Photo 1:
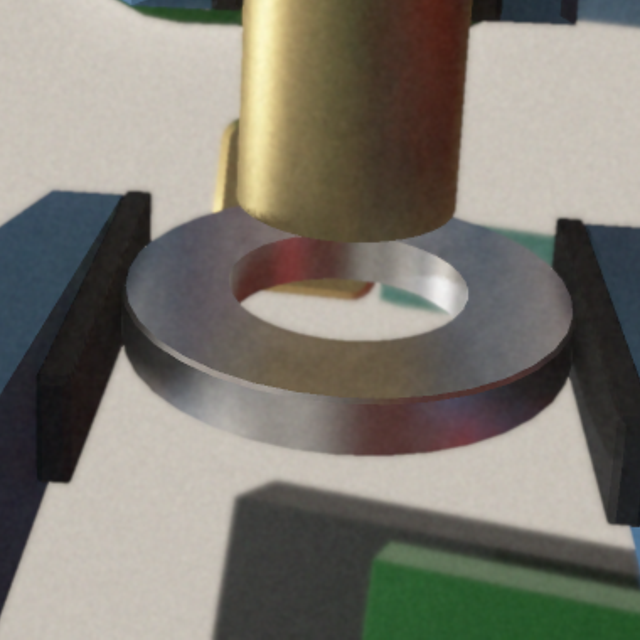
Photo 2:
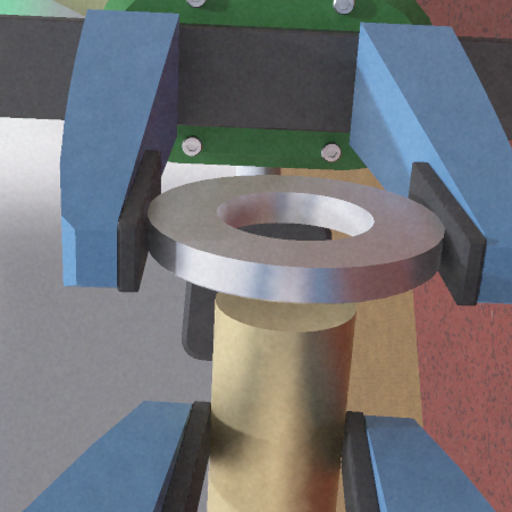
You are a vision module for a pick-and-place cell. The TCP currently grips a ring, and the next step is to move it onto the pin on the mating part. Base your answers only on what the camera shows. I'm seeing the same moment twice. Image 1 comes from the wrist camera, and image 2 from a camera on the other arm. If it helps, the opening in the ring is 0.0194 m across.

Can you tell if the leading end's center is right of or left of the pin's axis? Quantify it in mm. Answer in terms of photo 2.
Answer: 0.4 mm right
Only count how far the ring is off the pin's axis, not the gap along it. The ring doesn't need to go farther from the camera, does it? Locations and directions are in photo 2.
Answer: No, it doesn't.
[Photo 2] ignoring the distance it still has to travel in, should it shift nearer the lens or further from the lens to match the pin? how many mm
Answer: nearer the lens, 1.8 mm
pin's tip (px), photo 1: [346, 197]
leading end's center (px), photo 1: [348, 282]
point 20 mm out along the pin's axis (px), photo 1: [334, 416]
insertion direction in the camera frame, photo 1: [0.04, -0.97, -0.25]
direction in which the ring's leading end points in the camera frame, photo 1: [0.04, -0.97, -0.25]
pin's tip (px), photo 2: [285, 301]
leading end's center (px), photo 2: [292, 247]
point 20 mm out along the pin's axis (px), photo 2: [296, 146]
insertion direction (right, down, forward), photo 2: [-0.05, 0.92, 0.38]
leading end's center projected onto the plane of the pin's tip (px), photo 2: [289, 296]
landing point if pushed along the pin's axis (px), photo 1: [352, 206]
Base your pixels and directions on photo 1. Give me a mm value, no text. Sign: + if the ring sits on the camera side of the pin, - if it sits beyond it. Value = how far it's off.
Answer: 1.8
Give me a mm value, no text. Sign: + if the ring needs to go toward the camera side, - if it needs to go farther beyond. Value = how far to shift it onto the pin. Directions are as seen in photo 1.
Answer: -1.8
